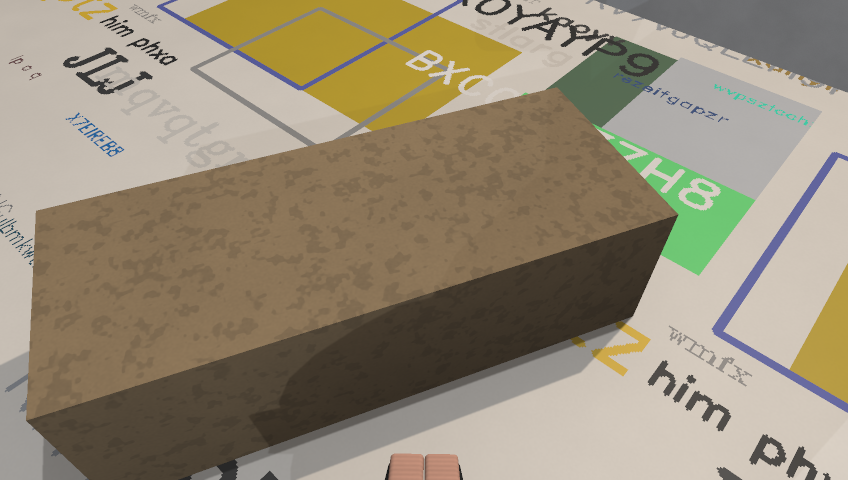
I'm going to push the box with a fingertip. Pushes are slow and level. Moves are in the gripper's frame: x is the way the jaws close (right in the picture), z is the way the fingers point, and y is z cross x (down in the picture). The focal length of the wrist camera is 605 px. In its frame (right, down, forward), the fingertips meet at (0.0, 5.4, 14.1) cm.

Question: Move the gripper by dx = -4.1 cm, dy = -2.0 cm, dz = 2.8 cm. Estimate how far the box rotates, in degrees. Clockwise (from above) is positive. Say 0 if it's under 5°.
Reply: 20

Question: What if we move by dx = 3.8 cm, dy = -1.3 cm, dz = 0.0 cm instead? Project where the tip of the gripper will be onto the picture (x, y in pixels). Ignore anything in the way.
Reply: (589, 422)

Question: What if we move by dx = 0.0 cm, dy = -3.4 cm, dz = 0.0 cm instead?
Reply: (425, 333)
